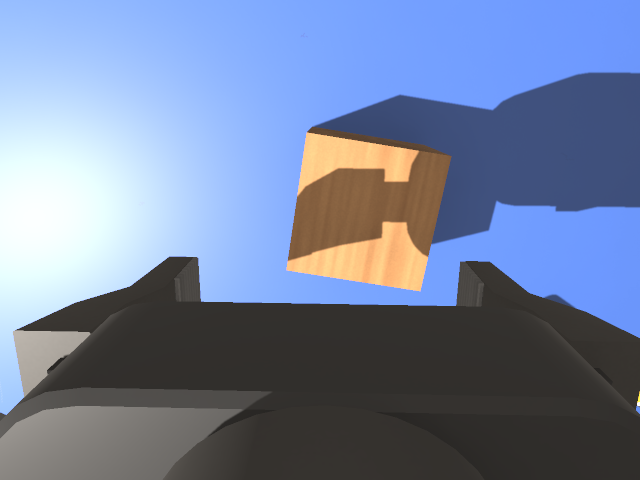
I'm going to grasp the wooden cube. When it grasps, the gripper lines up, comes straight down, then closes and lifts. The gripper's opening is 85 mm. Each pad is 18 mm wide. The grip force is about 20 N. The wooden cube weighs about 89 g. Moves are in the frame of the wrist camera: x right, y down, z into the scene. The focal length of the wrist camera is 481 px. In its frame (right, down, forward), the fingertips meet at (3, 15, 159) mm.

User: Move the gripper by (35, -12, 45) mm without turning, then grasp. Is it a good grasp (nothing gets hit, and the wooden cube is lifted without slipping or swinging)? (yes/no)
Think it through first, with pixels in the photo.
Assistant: Open fingertips: (308, 245) and (509, 248)
Their height above the table: 33 mm
Way in: a finger hits the wooden cube at (305, 238).
Answer: no

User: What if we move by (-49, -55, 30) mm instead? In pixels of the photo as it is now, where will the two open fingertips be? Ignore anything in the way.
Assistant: (96, 136) and (311, 138)

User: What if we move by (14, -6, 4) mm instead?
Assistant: (245, 265) and (495, 268)

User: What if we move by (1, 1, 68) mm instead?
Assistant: (237, 271) and (417, 274)

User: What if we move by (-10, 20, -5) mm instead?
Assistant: (165, 346) and (430, 351)
